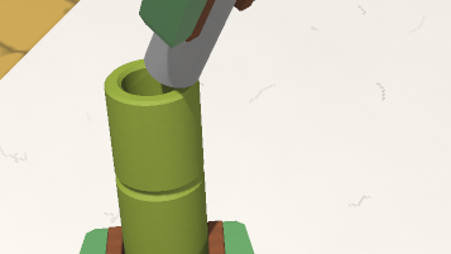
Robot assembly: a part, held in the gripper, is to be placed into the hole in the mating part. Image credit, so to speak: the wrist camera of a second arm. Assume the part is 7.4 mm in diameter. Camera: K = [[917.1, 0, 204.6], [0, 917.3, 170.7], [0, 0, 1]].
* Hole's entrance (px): (151, 78)
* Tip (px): (172, 65)
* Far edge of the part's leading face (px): (173, 44)
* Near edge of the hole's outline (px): (152, 94)
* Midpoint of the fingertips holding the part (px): (203, 11)
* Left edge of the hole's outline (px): (120, 81)
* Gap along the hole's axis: 1.9 mm
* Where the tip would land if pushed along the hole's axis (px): (173, 78)

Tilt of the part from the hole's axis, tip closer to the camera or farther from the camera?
Farther

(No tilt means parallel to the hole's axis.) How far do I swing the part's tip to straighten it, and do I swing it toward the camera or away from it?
20°, toward the camera

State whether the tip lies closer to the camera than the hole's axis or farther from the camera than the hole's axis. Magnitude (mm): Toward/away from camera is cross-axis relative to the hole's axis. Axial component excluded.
Closer, 0.4 mm
